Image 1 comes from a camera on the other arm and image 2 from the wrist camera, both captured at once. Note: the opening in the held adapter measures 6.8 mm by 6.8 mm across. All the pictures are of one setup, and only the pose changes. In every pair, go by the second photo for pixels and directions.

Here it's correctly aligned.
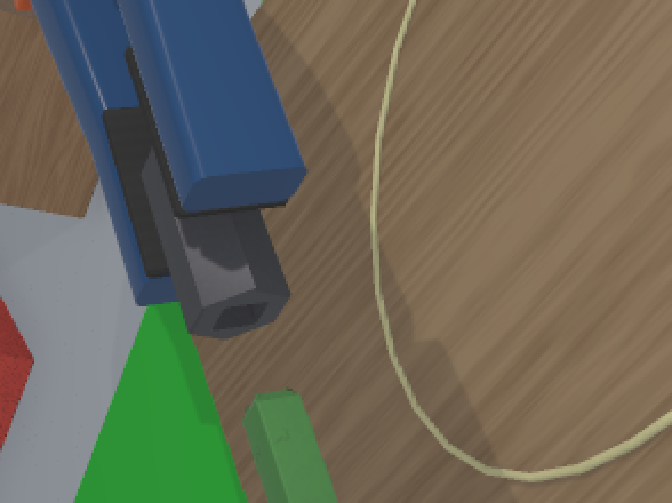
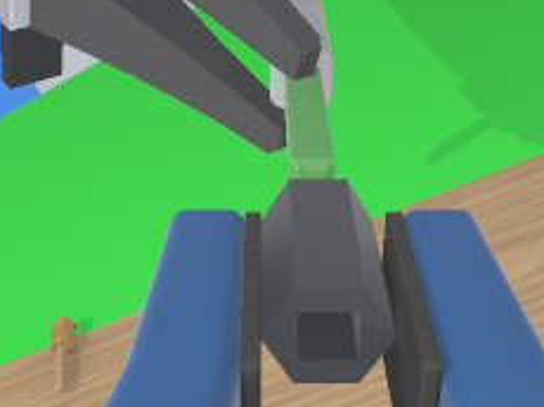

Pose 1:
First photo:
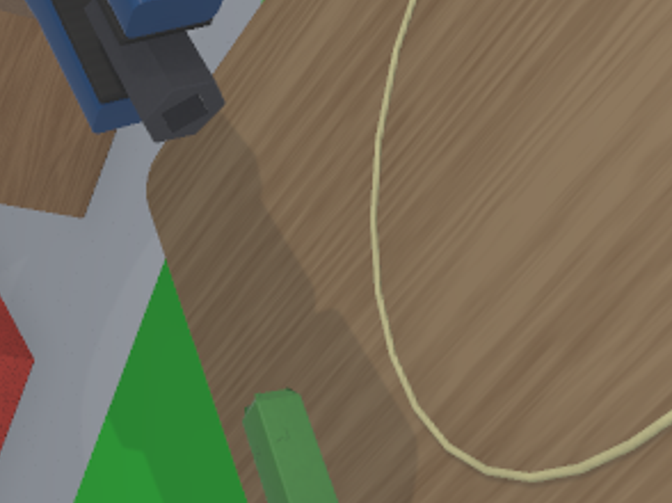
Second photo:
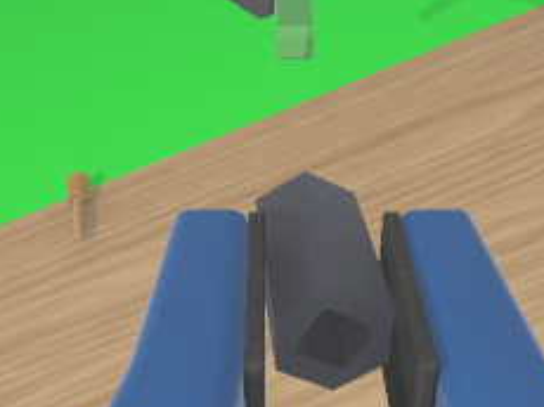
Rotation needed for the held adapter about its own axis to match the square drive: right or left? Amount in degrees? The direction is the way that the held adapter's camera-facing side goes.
Left, 29.8°
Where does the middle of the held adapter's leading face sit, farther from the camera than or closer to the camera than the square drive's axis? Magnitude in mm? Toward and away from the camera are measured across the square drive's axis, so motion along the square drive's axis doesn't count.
Farther, 2 mm
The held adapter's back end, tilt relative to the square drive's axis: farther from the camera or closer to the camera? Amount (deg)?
Closer, 7.2°
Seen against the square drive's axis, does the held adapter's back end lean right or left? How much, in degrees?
Right, 5.8°

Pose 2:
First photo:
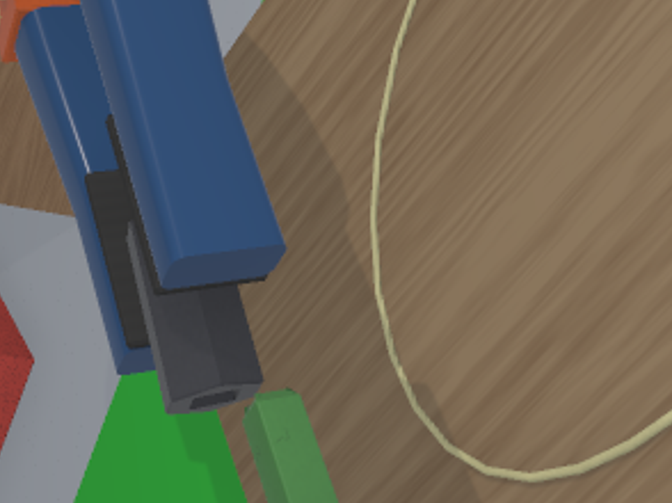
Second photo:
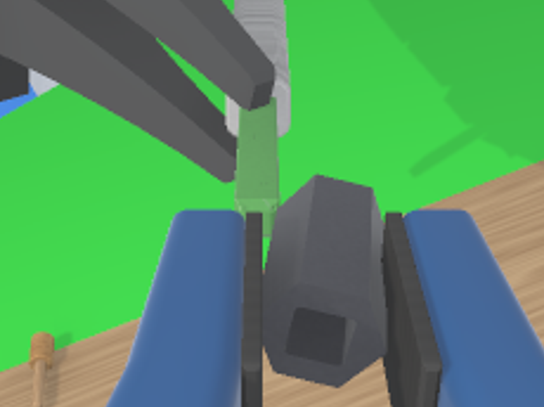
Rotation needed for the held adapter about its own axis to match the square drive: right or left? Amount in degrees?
Left, 11.6°
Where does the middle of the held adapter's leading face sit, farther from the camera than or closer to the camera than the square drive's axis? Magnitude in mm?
Closer, 2 mm
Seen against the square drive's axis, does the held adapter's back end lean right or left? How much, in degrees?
Left, 7.2°

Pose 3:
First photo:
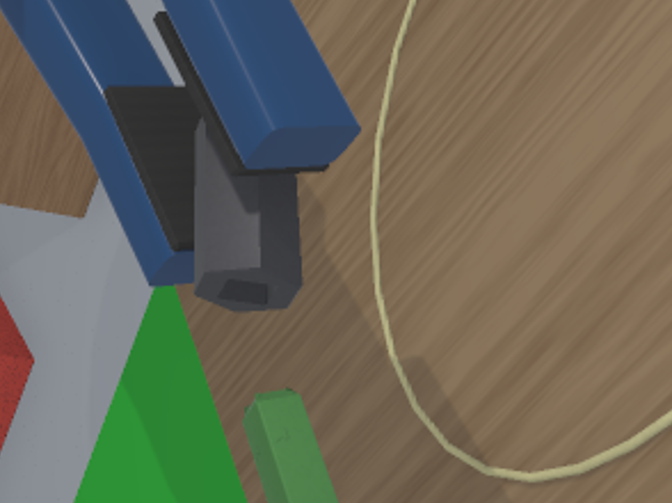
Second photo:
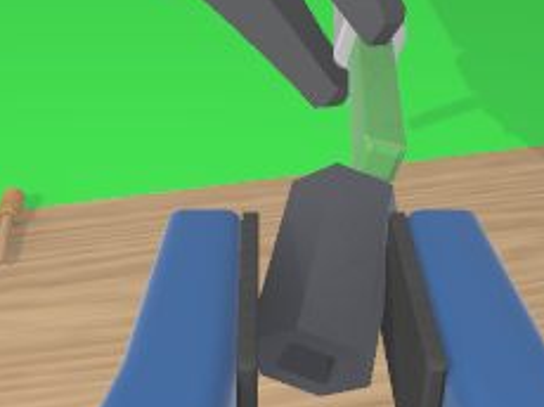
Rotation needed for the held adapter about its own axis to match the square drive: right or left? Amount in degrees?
Left, 4.9°
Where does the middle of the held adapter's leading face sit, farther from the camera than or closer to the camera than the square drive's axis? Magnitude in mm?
Closer, 2 mm
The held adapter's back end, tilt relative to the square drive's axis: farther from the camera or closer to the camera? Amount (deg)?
Farther, 14.1°
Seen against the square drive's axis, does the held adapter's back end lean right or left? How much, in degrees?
Left, 11.4°

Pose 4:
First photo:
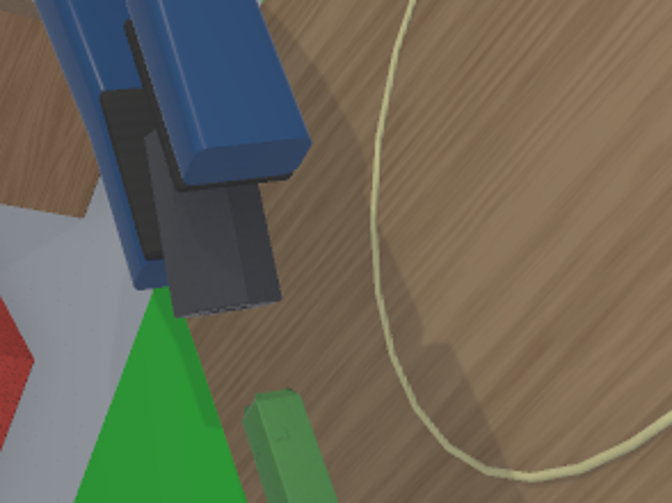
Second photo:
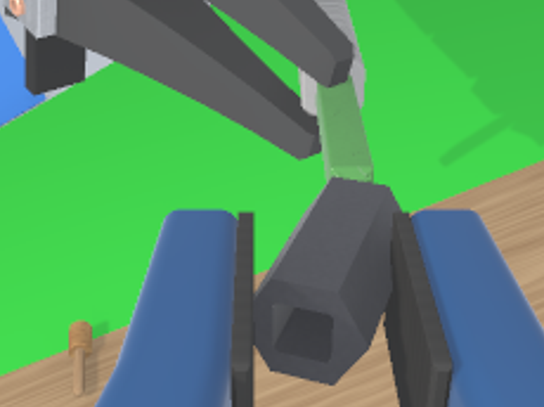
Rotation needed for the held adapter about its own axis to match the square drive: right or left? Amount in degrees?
Left, 0.4°
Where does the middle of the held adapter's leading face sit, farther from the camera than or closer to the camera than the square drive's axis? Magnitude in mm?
Closer, 2 mm
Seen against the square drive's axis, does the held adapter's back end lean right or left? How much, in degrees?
Left, 19.5°
